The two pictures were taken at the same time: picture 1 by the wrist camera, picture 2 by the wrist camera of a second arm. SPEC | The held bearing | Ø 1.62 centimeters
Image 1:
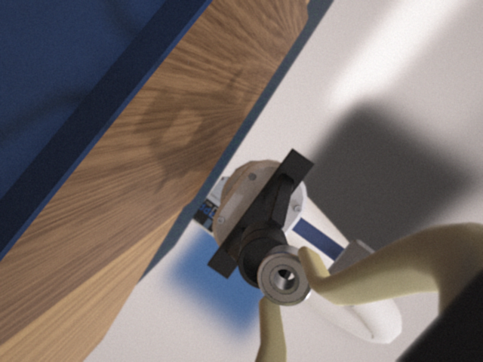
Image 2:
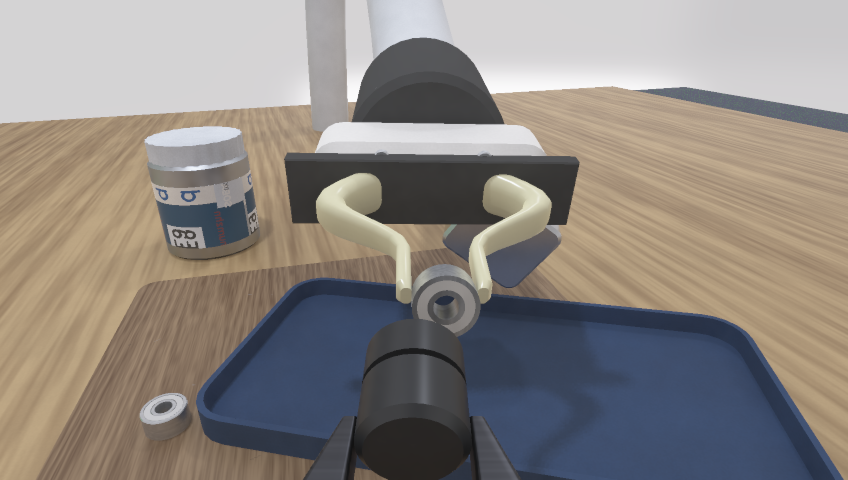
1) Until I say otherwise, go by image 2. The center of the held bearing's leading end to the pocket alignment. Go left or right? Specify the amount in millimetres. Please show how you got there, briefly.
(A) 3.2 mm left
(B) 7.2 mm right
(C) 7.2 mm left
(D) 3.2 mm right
Leading end at (446, 307), pocket at (414, 355)
Gap along the axis ≈ 13.2 mm
Pushed straight in, it lands at (448, 345)
Its miss has a component of 33.9 px right
Scale that way ≈ 4.69 px/mm
Offset = 33.9 / 4.69 = 7.2 mm
Final answer: C

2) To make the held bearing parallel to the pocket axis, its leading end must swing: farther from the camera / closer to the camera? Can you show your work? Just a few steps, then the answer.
Leading end at (446, 307)
10 mm back along its center line: (442, 291)
If it were straight, that would be at (444, 283)
The difference has a component of 7.3 px farther from the camera
At about 3.24 px/mm, that's 7.3 / 3.24 = 2.3 mm
Its back end leans asin(2.3 / 10) = 13° that way, so its leading end points closer to the camera
Final answer: farther

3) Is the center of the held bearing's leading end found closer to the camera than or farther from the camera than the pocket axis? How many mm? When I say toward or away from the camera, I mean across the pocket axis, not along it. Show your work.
Image 2: leading end at (446, 307), pocket at (414, 355)
Image 1: leading end at (286, 269), pocket at (265, 264)
Let g be the gap along the axis, d the offset away from image 2's camera, and s the offset to the right in image 2
s ≈ 7.2 mm
In image 2 it looks 11.1 mm out along the axis: 0.68 g - 0.73 d + 0.04 s = 11.1
In image 1 it looks 6.7 mm across the axis (right is positive): -0.75 d + 0.66 s = 6.7
Solving: g = 13.1 mm, d = -2.6 mm
Final answer: 2.6 mm closer
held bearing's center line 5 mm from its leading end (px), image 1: (285, 275)
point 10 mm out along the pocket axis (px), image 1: (266, 277)
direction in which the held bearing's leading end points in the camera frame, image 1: [0.26, -0.03, 0.96]
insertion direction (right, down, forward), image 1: [0.05, -0.13, 0.99]
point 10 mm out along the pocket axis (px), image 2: (415, 325)
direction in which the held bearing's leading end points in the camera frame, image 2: [0.05, 0.29, -0.96]
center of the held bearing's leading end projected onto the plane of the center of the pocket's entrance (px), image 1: (282, 253)
